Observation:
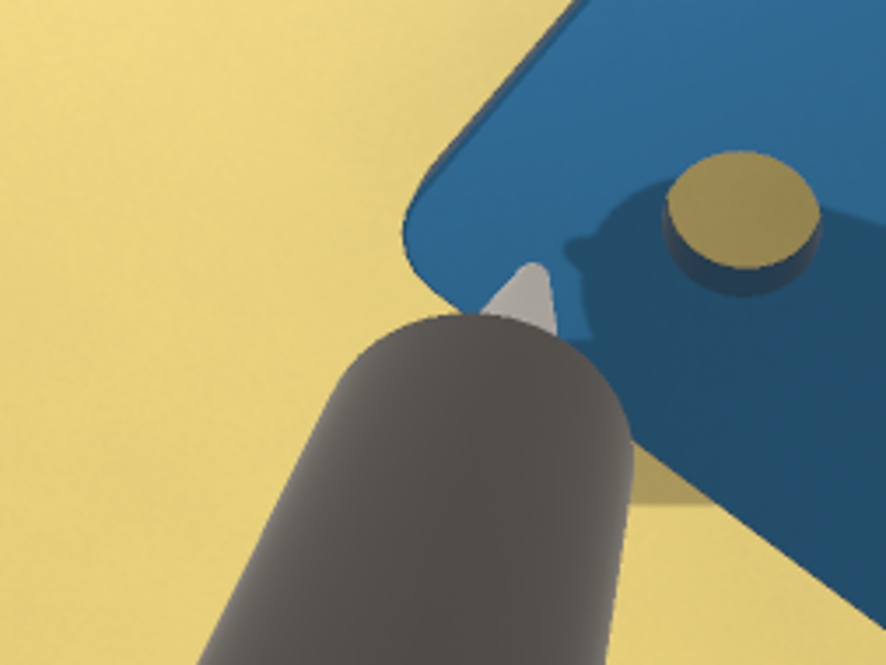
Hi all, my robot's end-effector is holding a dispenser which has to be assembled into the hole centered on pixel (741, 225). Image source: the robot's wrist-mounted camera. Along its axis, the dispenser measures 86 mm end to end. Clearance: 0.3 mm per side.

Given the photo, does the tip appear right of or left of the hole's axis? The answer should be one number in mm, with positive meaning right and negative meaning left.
-12.4
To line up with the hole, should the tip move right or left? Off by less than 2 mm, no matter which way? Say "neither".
Right
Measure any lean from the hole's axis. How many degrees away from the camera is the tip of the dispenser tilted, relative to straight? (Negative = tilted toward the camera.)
5°
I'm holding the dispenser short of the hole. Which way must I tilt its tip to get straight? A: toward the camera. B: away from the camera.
A
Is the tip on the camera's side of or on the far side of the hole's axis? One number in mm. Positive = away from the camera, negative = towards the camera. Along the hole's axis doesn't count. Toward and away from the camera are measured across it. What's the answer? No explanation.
3.7
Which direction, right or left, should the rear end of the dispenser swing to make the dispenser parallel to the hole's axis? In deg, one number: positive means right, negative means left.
-1
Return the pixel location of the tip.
x=533, y=277
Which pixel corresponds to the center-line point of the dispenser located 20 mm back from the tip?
x=491, y=410
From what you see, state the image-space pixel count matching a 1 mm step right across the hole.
15.1
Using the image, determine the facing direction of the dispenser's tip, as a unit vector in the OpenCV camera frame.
[0.01, -0.29, 0.96]
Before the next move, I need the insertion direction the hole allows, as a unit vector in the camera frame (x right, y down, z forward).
[0.05, -0.36, 0.93]
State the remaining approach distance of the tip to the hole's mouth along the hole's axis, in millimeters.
6.8 mm
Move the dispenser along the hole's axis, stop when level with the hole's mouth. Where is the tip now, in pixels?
x=548, y=233
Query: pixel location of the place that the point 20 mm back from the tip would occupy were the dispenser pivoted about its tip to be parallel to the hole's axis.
x=480, y=436
